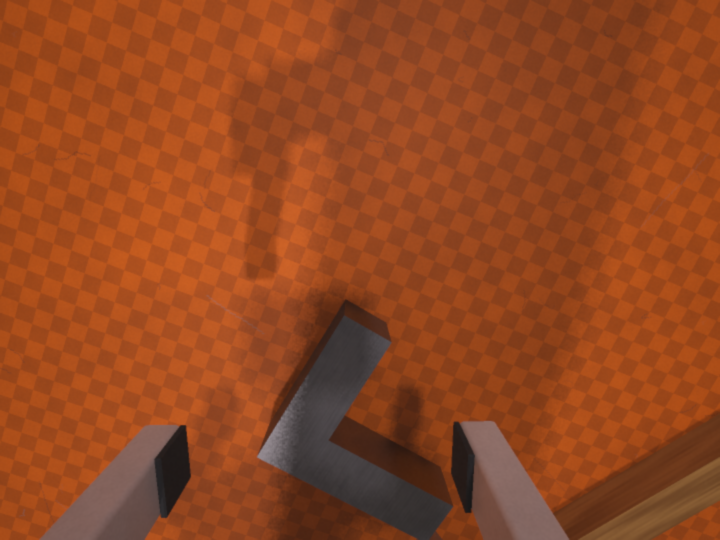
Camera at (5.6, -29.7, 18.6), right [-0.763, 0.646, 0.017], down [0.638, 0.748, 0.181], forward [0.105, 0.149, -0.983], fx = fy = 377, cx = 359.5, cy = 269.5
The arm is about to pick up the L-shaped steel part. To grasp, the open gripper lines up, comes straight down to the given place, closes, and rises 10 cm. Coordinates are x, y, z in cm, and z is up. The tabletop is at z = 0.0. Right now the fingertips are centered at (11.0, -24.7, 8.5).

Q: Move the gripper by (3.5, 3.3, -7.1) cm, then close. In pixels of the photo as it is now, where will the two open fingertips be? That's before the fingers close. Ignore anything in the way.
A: (245, 443) and (400, 441)

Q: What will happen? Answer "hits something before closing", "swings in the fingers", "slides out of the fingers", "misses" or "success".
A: success

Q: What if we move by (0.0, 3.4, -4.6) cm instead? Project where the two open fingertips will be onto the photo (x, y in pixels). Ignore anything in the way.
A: (292, 434) and (472, 432)

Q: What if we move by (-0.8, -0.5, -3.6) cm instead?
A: (236, 368) and (437, 366)
